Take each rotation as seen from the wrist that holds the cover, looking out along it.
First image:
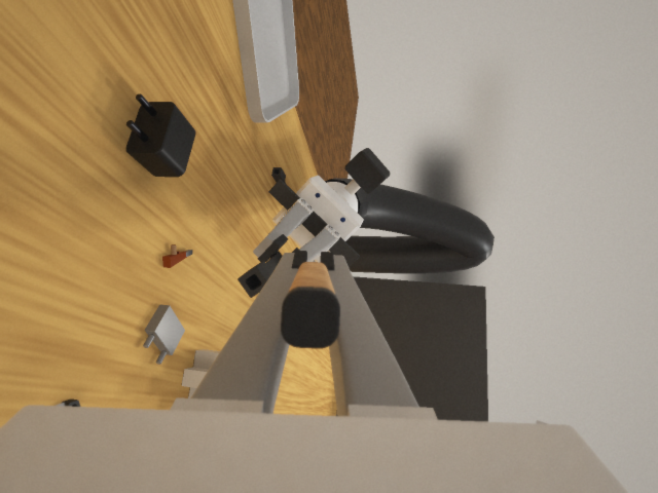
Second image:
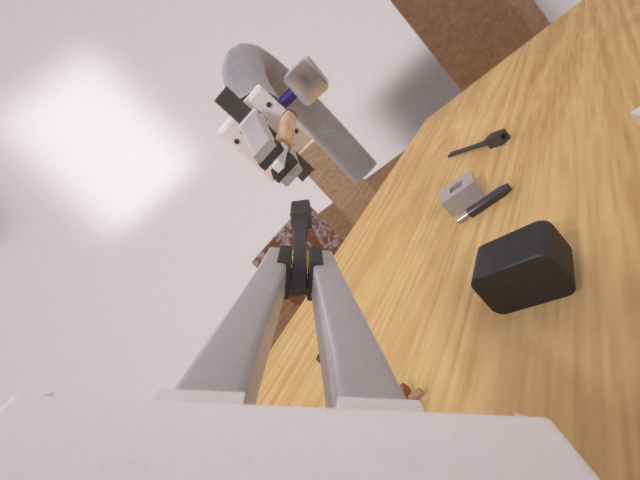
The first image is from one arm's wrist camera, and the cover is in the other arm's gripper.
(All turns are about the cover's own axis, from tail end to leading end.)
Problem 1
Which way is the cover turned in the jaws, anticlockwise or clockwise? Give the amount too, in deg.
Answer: 12° anticlockwise
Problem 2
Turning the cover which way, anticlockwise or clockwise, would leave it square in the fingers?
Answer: Clockwise
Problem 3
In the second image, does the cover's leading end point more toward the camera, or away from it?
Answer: Away
